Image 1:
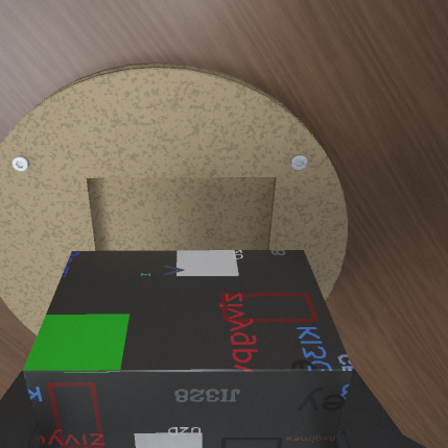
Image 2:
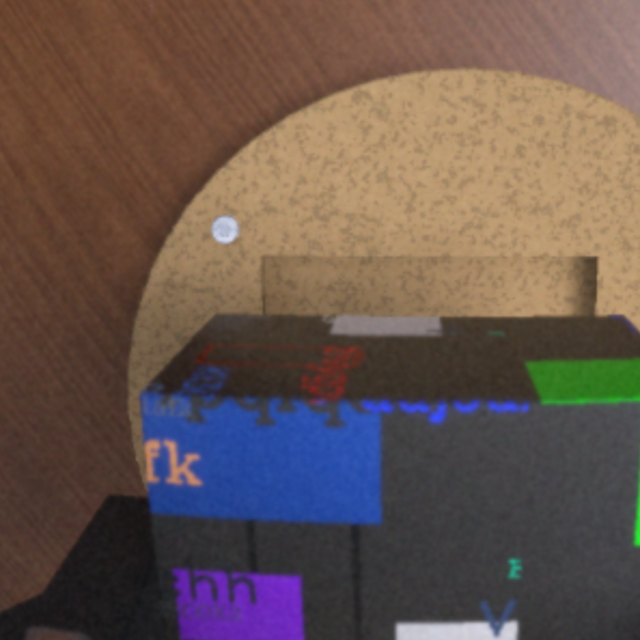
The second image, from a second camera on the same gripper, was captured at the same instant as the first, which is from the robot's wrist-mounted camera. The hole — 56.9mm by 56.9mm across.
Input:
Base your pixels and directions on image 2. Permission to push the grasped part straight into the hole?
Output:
Not yet. Move the grasped part 2 mm right. Then slide it straight in.
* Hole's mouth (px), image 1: (182, 255)
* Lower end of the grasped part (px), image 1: (188, 334)
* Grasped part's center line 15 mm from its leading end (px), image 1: (188, 383)
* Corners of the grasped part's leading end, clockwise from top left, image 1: (72, 250), (303, 249), (281, 402), (95, 403)
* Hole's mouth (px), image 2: (429, 417)
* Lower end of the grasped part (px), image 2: (419, 503)
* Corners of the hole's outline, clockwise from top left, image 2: (261, 255), (598, 256), (581, 556), (273, 556)
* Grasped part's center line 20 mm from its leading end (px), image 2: (420, 576)
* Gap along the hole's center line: 35 mm
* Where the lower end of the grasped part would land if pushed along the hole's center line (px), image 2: (418, 417)
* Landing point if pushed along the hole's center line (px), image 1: (187, 255)

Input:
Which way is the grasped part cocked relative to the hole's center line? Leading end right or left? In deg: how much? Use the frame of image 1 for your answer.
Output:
0.0°
